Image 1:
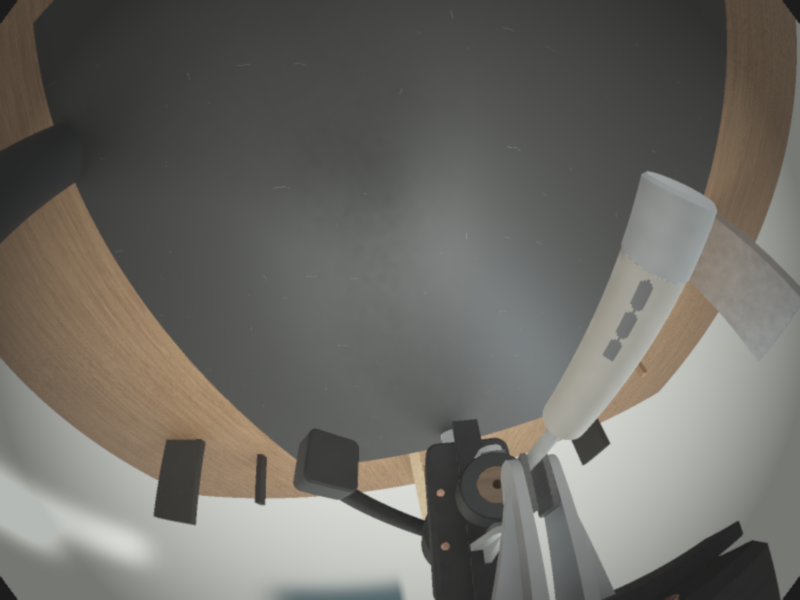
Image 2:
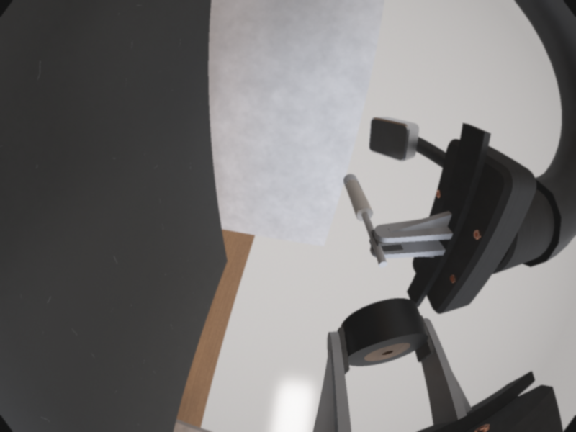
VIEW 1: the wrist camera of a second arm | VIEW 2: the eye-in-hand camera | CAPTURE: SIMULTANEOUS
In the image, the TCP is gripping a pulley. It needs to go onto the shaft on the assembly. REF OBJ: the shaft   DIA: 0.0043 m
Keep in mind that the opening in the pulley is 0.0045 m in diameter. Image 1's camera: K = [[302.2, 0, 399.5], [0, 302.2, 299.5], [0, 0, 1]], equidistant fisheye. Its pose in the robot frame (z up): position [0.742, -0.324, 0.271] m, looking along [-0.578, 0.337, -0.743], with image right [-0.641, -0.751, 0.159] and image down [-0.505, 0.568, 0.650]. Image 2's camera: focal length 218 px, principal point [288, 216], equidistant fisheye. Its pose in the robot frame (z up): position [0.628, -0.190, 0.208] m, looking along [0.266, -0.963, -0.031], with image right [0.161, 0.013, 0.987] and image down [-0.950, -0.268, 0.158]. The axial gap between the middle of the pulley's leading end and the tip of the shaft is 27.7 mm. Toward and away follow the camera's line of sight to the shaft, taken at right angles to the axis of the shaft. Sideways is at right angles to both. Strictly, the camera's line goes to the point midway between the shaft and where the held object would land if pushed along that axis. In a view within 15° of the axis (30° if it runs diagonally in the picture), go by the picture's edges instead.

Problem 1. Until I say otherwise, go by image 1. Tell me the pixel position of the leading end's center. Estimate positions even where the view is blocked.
[497, 484]
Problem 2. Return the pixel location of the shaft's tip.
[511, 481]
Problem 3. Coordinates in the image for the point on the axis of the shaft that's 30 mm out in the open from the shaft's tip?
[490, 502]
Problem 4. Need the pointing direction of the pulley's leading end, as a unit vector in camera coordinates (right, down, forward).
[-0.04, -0.82, -0.57]
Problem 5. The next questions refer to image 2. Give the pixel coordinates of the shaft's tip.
[383, 264]
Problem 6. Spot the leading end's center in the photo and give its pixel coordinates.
[379, 318]
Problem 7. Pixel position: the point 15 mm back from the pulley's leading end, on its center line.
[387, 351]
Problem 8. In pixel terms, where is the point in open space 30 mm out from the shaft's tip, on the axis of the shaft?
[399, 317]
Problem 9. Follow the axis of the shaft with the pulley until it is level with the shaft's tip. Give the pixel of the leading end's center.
[367, 269]
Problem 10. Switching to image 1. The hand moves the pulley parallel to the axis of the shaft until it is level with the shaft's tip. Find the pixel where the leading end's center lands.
[516, 460]
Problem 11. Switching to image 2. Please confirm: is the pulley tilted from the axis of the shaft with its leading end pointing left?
Yes
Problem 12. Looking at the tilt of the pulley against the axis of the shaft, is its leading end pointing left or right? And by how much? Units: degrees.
Left, 2 degrees
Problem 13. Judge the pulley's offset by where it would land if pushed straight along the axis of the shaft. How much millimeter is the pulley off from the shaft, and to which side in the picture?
8.2 mm to the left
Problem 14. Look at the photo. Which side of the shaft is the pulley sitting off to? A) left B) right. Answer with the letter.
A
